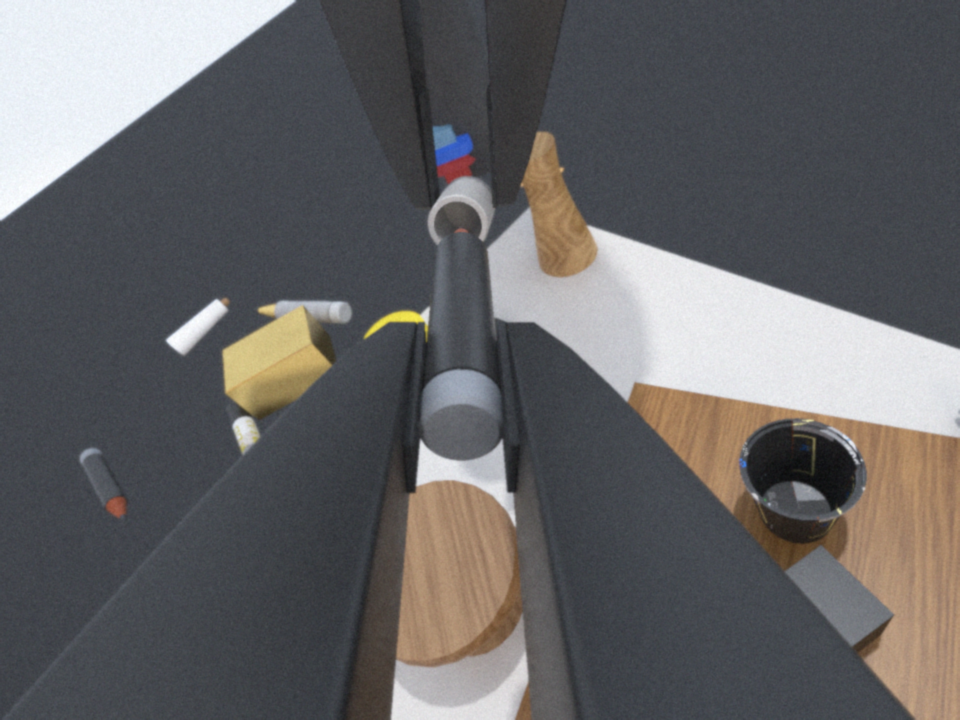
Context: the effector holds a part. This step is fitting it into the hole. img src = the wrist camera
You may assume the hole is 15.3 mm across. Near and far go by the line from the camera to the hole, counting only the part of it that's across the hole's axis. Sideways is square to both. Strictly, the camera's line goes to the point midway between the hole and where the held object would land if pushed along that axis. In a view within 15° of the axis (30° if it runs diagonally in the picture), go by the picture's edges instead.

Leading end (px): x=461, y=229
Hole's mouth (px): x=457, y=225
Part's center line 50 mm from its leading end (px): x=461, y=310
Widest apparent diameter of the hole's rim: 49 px
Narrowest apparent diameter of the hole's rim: 46 px
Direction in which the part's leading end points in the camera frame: [-0.02, -0.55, 0.84]
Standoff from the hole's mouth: 9 mm
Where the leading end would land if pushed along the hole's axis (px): x=465, y=220
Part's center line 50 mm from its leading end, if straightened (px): x=430, y=295
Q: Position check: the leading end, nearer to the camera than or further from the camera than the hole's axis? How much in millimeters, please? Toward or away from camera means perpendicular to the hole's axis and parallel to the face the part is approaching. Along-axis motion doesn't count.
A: Nearer, 2 mm
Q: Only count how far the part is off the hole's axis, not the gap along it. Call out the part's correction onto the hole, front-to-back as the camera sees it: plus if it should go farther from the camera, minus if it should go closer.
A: +2 mm
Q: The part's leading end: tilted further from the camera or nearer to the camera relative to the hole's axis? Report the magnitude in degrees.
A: Nearer, 1 degree
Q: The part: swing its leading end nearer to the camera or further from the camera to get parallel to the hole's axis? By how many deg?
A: Further, 1 degree
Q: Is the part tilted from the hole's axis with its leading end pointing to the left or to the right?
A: Left
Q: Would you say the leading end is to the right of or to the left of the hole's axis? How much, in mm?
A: Right, 1 mm
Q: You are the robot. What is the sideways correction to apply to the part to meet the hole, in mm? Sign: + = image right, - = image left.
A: -1 mm
